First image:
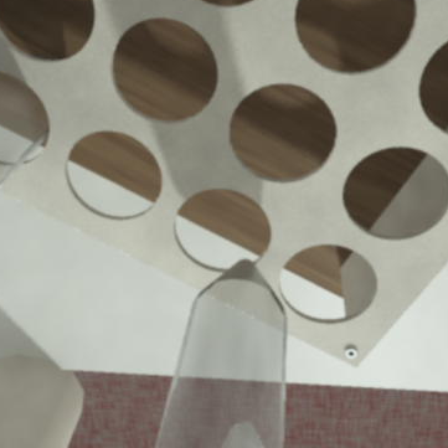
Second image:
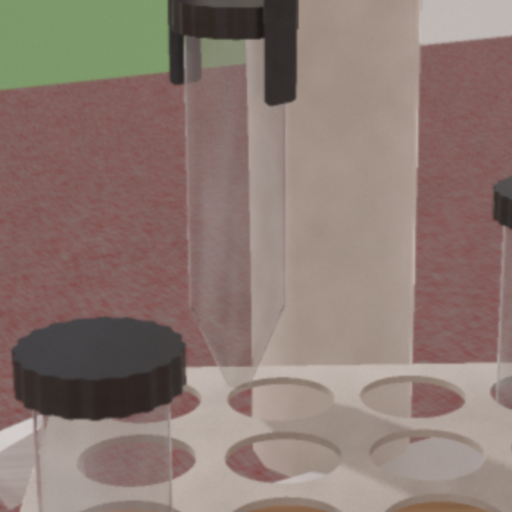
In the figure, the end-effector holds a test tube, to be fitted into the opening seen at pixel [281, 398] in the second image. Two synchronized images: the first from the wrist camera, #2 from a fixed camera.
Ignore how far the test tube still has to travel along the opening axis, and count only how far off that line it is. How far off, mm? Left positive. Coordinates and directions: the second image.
12 mm
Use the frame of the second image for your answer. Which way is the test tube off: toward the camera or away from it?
Away from the camera, 7 mm.
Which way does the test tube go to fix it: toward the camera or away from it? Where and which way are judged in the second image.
Toward the camera, 7 mm.
